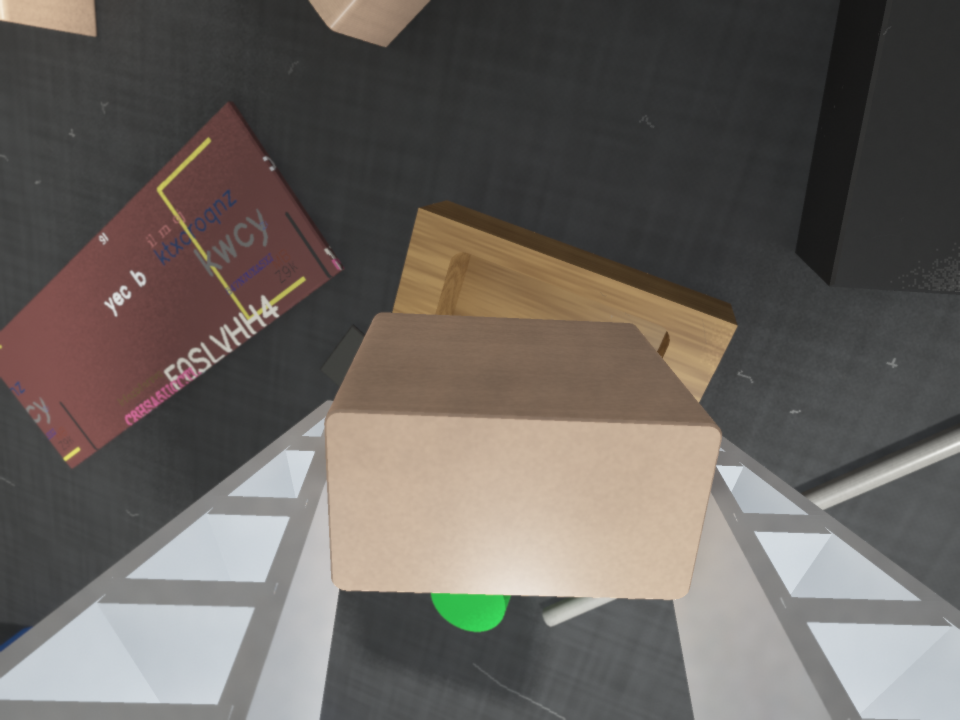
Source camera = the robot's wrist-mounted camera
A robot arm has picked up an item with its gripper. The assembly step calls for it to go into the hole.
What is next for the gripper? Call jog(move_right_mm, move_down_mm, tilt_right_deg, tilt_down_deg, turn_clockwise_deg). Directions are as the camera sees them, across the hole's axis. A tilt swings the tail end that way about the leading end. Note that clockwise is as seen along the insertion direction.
jog(1.6, 1.0, -18, -1, 14)
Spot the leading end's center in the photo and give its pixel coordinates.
(502, 385)
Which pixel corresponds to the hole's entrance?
(539, 348)
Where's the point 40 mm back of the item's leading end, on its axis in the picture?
(517, 506)
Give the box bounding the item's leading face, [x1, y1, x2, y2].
[372, 311, 639, 452]
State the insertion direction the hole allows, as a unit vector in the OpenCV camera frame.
[0.29, -0.32, 0.90]
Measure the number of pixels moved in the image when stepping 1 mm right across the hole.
4.3
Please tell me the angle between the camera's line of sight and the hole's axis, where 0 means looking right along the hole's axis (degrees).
21 degrees
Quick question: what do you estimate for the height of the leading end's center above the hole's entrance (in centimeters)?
2.7 cm
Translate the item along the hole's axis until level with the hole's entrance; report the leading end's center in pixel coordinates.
(532, 343)
